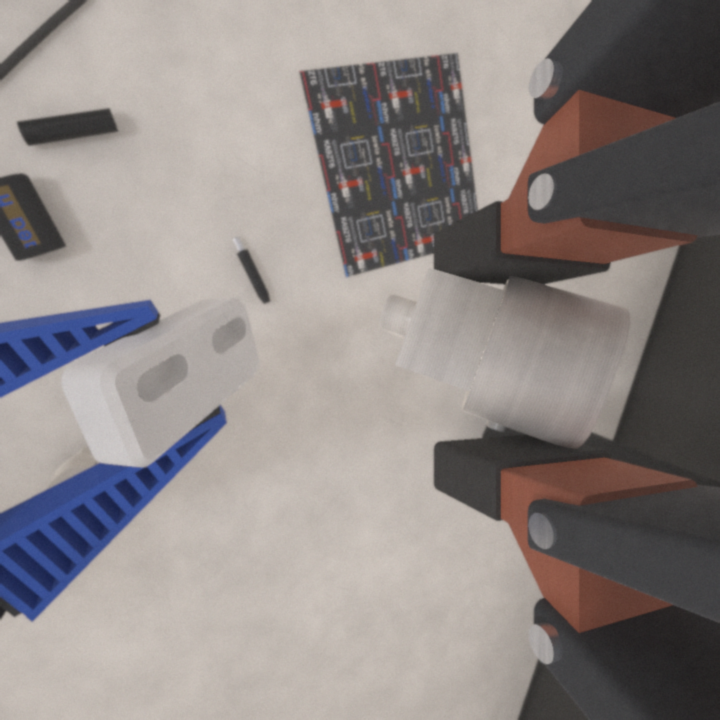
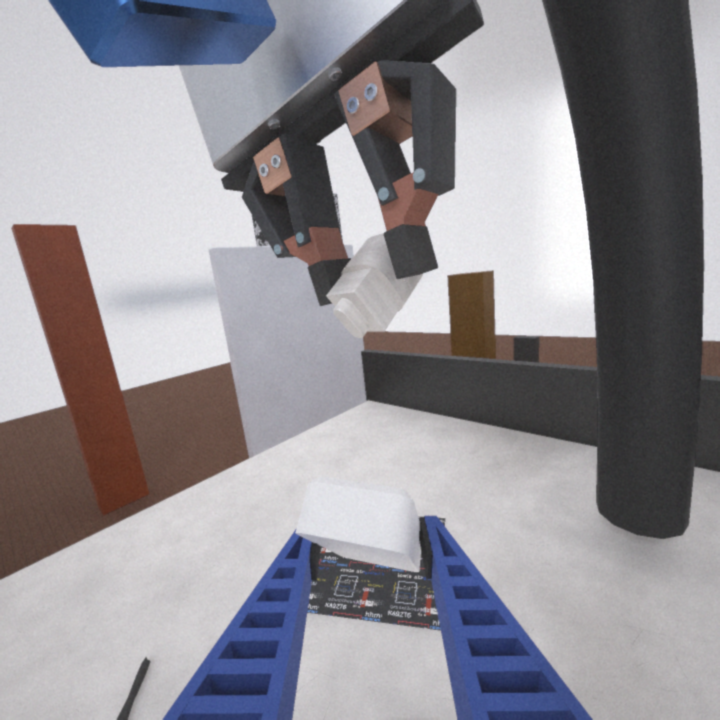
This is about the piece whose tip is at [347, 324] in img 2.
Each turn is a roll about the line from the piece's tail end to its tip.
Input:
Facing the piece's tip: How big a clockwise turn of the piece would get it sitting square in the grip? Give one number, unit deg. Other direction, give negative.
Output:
2.1

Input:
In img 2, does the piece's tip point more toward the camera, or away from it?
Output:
toward
